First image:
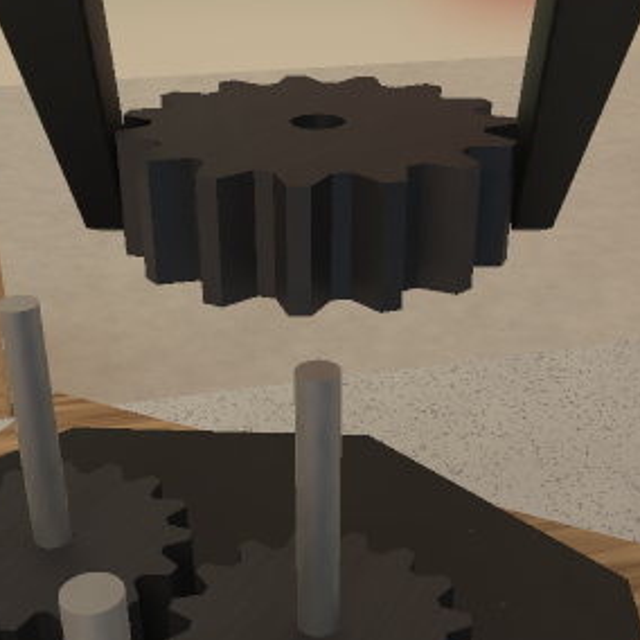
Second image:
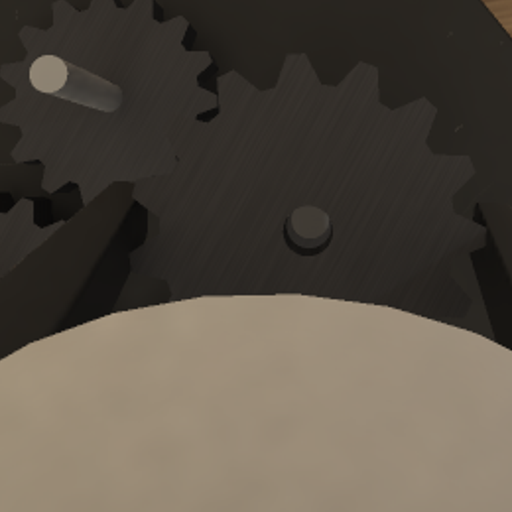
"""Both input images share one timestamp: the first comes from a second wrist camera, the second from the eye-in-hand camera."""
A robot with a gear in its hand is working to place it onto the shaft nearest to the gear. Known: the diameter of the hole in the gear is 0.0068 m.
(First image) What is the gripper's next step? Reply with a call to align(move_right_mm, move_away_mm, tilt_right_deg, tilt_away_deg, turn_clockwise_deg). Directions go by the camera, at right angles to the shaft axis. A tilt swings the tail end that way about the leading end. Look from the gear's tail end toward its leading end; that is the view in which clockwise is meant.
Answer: align(0.0, 0.1, 0, 0, 0)
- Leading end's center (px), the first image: [317, 235]
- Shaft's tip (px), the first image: [318, 370]
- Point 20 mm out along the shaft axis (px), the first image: [317, 232]
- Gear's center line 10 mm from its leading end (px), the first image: [317, 158]
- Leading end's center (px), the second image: [309, 225]
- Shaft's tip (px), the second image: [310, 219]
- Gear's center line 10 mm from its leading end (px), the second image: [308, 229]
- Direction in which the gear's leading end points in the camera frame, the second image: [-0.03, 0.07, 1.00]
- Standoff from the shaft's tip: 20 mm
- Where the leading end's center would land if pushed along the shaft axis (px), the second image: [310, 220]
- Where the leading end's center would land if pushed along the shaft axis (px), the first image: [317, 371]
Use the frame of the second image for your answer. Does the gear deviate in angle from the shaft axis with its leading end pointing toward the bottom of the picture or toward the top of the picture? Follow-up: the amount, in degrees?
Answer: Up, 0.2°
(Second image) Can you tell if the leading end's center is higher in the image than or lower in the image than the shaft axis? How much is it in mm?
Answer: 0 mm
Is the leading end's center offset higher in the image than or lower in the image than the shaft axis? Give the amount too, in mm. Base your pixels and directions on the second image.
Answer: 0 mm
